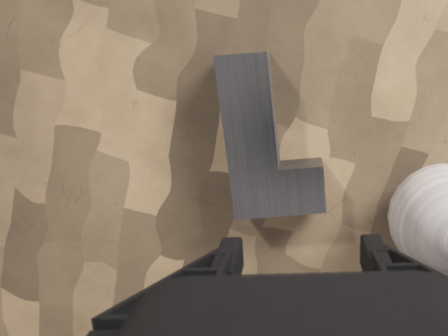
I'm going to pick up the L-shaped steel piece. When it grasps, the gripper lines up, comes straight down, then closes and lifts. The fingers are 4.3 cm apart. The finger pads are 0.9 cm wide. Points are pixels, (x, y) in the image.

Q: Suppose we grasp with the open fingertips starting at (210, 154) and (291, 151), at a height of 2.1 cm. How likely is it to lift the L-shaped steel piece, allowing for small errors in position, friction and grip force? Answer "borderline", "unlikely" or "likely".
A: borderline
